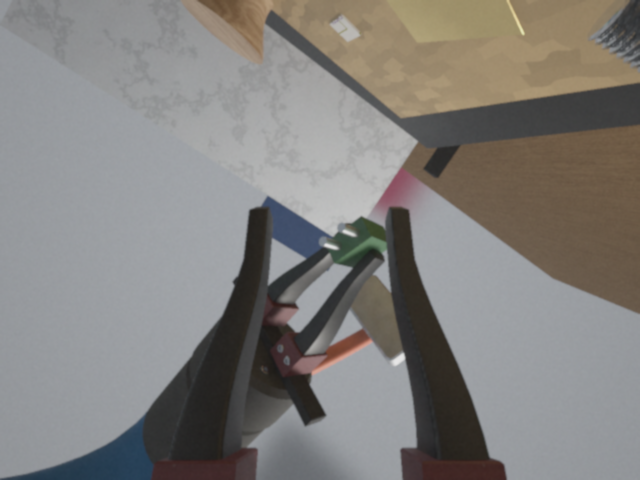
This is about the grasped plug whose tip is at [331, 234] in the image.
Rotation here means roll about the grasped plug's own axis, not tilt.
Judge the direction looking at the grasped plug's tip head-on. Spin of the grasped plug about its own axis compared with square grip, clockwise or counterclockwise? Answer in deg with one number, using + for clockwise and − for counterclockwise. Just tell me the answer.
14
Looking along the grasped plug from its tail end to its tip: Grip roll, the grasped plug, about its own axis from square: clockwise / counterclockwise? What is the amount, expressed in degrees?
counterclockwise, 14°
